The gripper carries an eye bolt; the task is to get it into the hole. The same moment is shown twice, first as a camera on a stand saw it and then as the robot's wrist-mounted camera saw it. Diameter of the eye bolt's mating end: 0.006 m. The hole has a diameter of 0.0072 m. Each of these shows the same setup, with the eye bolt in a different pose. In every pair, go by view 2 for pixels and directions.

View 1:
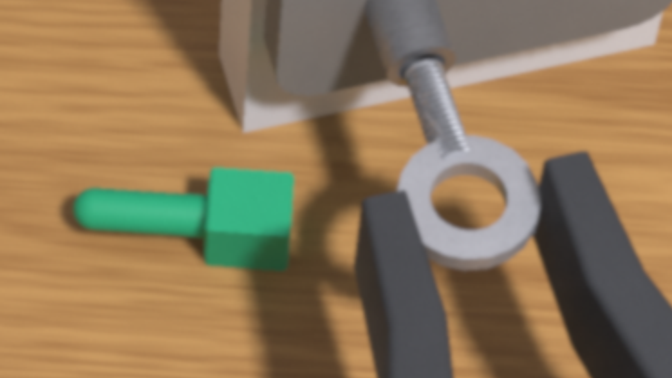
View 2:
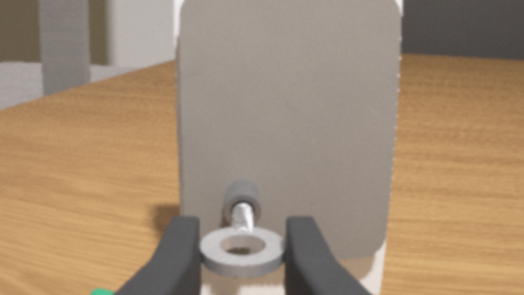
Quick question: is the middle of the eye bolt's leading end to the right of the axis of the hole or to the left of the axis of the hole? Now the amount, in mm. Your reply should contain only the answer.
0 mm
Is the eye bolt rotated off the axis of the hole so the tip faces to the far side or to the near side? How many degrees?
0 deg
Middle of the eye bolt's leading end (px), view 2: (242, 212)
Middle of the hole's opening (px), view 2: (242, 212)
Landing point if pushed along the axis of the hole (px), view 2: (242, 212)

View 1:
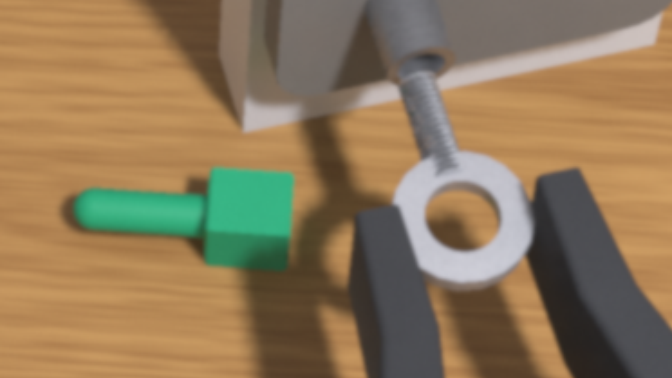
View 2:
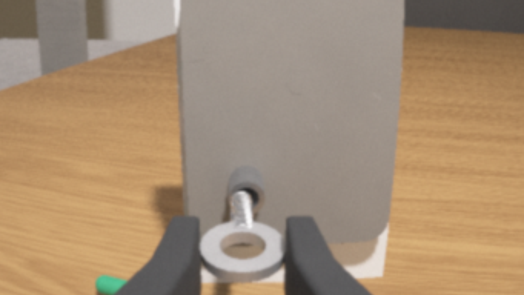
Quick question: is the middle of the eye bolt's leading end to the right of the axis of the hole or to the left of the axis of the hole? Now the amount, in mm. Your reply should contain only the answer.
2 mm left
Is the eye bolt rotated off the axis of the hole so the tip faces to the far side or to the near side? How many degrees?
6 deg to the near side
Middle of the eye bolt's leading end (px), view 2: (241, 200)
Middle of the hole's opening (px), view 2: (246, 198)
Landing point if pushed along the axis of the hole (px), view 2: (241, 196)

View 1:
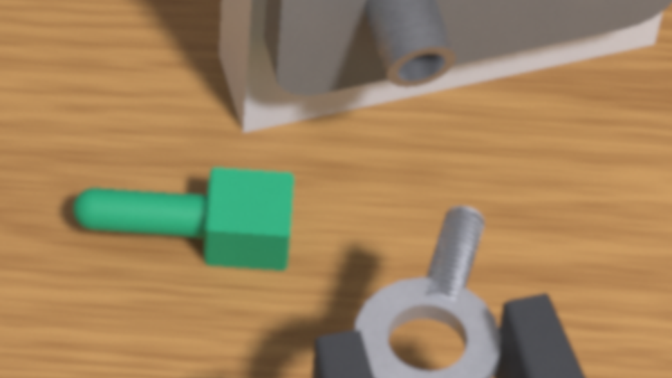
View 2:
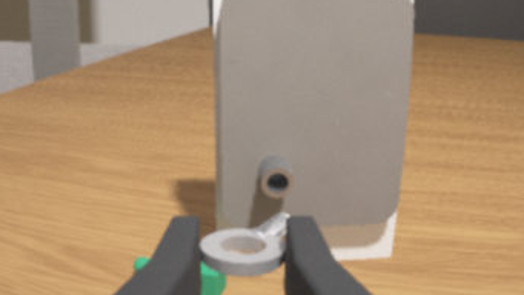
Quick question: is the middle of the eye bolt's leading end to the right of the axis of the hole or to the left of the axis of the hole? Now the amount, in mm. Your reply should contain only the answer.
1 mm left
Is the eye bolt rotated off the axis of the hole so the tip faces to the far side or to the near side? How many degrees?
15 deg to the far side
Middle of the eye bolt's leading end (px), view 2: (283, 222)
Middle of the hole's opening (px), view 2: (277, 183)
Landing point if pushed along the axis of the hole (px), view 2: (275, 186)

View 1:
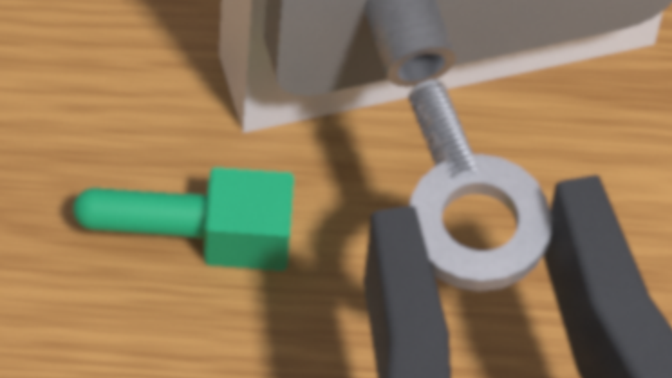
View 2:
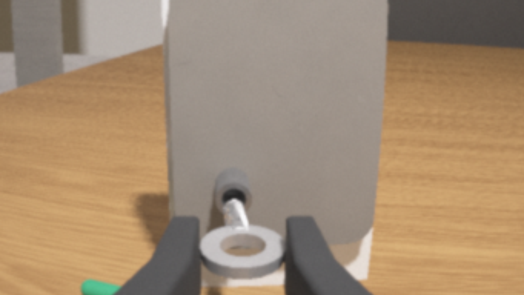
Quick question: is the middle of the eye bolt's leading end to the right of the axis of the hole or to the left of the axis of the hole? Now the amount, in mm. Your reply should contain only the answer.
0 mm
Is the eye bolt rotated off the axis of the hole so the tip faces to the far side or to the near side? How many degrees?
2 deg to the near side
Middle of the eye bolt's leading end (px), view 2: (233, 209)
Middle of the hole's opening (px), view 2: (233, 199)
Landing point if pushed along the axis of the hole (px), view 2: (233, 204)

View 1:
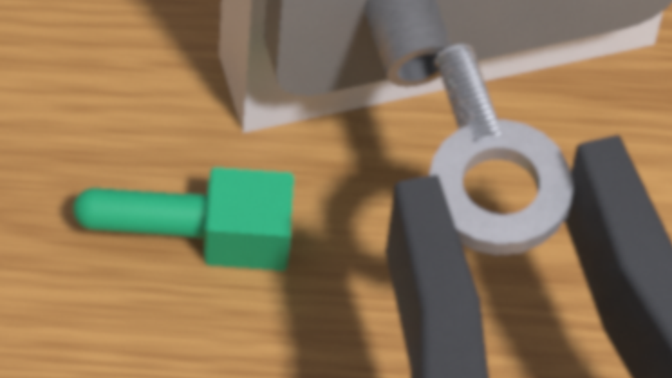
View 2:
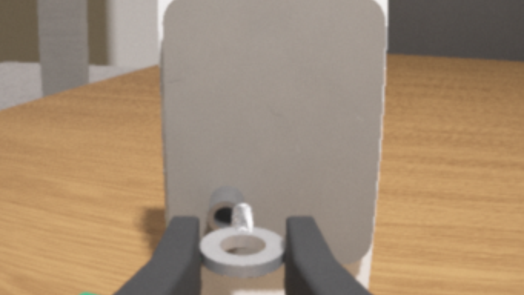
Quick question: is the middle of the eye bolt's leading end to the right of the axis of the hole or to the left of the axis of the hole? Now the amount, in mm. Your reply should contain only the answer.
5 mm right
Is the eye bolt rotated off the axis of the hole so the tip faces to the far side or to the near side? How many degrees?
0 deg
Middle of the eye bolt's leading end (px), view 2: (242, 212)
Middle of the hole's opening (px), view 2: (225, 218)
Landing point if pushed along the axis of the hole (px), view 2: (242, 212)
